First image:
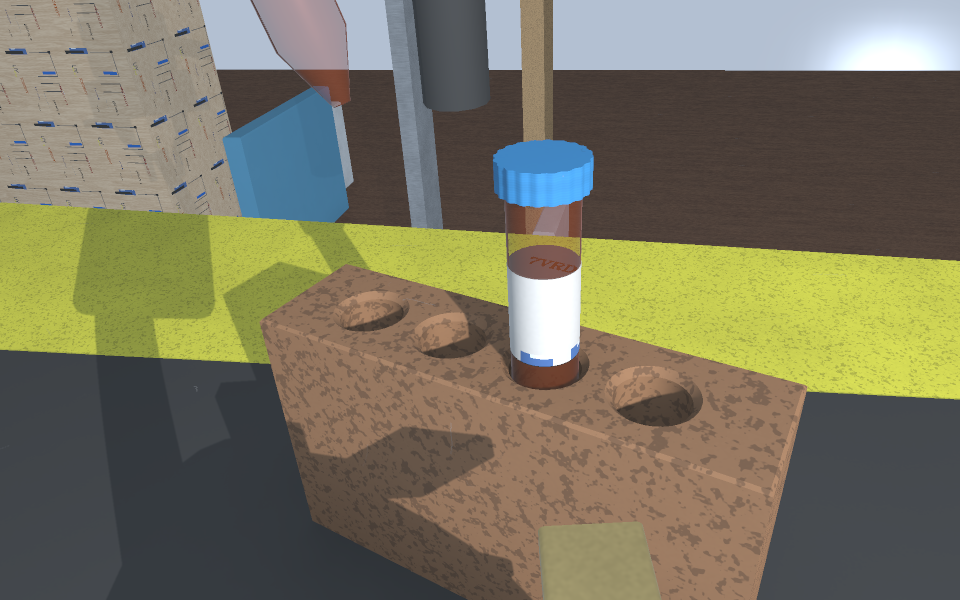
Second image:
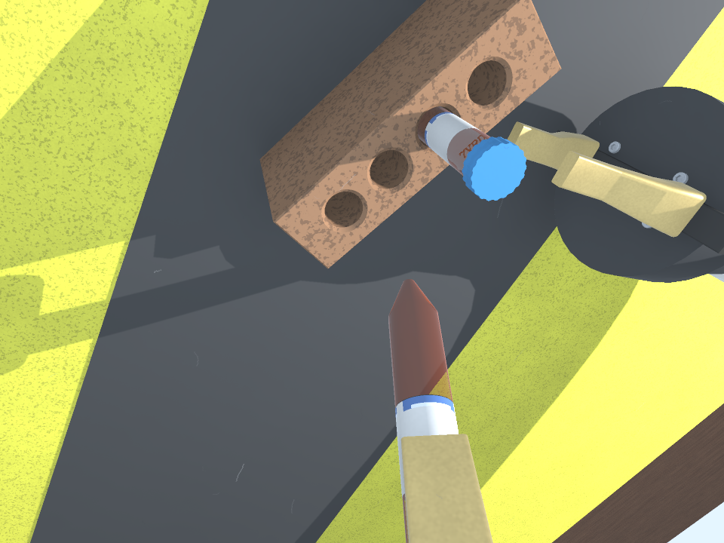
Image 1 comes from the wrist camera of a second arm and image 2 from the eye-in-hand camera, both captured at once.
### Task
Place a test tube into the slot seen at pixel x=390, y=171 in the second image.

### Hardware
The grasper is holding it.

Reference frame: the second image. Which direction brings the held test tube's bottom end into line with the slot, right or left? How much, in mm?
9 mm right
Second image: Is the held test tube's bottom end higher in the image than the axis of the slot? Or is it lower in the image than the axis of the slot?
Lower
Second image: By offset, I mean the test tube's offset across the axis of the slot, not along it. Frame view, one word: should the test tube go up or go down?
up
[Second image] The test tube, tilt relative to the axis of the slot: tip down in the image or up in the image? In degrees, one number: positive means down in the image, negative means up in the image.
-14.9
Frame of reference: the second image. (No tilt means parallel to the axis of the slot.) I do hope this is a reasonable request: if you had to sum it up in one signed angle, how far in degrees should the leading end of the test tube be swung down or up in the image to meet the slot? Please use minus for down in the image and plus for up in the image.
-14.9°
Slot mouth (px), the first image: [451, 334]
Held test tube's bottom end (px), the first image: [342, 104]
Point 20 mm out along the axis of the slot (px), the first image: [443, 241]
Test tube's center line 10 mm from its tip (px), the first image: [314, 44]
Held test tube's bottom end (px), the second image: [408, 282]
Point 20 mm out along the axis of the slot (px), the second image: [411, 196]
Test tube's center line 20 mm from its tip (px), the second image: [417, 349]
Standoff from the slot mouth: 44 mm
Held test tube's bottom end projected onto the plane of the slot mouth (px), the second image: [364, 209]
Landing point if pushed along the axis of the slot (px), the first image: [377, 326]
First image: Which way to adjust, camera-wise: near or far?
Near.
